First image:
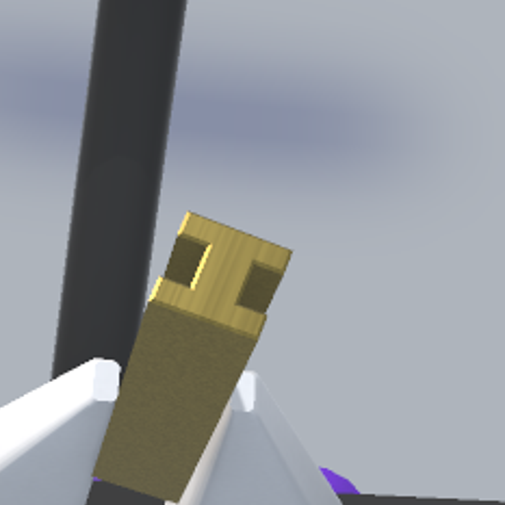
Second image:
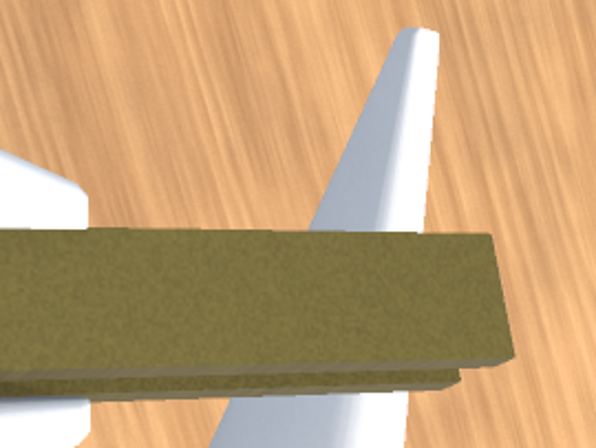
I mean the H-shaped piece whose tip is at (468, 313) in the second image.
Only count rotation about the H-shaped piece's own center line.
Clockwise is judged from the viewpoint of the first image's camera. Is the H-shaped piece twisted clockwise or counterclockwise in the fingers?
Clockwise

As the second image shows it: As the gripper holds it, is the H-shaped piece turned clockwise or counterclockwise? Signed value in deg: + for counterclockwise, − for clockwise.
+16

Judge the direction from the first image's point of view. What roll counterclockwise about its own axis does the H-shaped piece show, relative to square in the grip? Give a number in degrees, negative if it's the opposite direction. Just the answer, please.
-16
